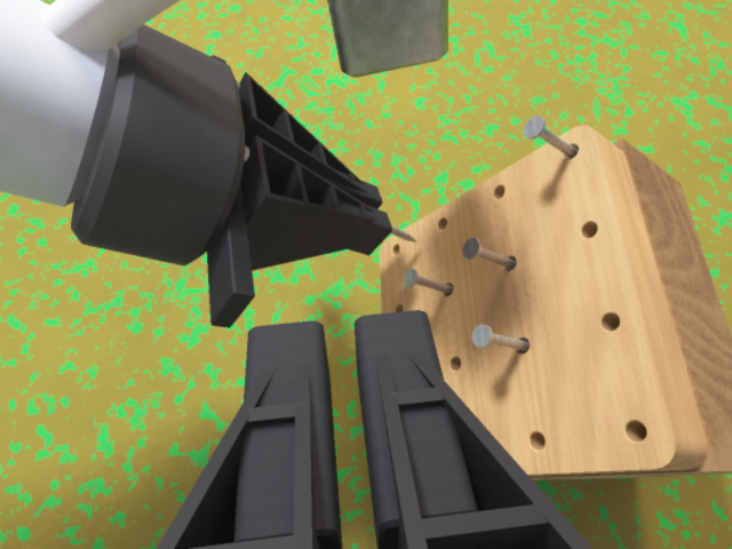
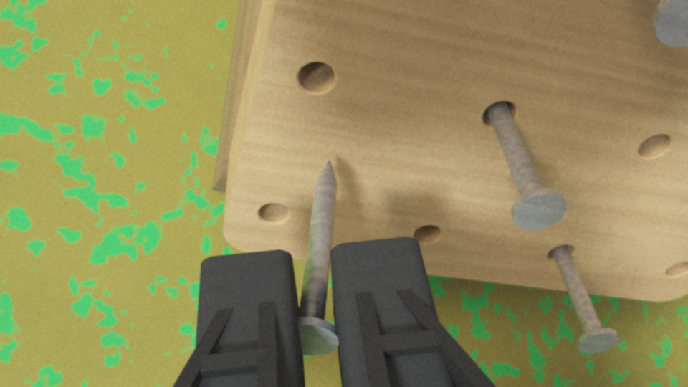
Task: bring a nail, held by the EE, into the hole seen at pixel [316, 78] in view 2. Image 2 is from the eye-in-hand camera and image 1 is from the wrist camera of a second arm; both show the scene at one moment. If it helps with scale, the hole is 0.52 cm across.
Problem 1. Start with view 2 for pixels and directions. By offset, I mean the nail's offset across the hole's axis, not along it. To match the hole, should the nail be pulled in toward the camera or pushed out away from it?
Pulled in
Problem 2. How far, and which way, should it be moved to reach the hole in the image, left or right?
0.8 mm left
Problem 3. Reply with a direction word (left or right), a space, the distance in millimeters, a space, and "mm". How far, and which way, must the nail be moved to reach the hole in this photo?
left 0.8 mm
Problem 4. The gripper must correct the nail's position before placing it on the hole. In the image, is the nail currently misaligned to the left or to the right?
To the right
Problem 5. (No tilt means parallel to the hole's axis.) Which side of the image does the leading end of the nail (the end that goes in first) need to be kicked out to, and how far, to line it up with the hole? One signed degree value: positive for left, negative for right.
8.0°
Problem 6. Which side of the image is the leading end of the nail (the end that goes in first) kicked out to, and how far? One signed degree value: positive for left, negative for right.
-8.0°
